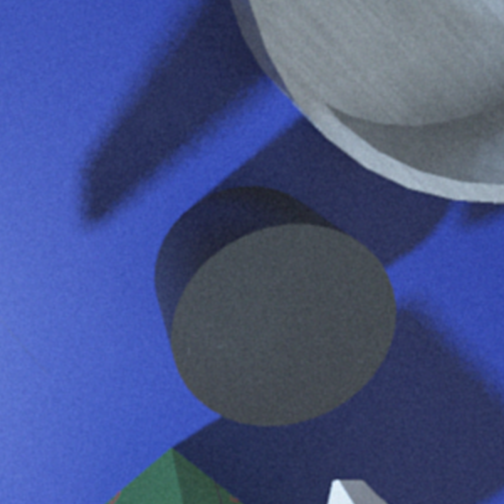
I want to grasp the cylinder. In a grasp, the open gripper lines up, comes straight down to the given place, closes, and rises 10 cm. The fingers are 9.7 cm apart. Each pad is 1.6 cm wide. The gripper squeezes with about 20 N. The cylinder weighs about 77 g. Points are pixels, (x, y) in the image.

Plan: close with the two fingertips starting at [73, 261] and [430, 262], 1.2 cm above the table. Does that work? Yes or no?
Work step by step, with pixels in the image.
Way in: clear.
The fingers overlap it by 2.9 cm from their tips.
Width at the pads: 5.0 cm
Once gripped, the pads press on it head-on.
Weight: about 77 g
Center of mass: [259, 299], 0.7 cm horizontally from the middle of where it's gripped
The pads can hold that.
Answer: Yes
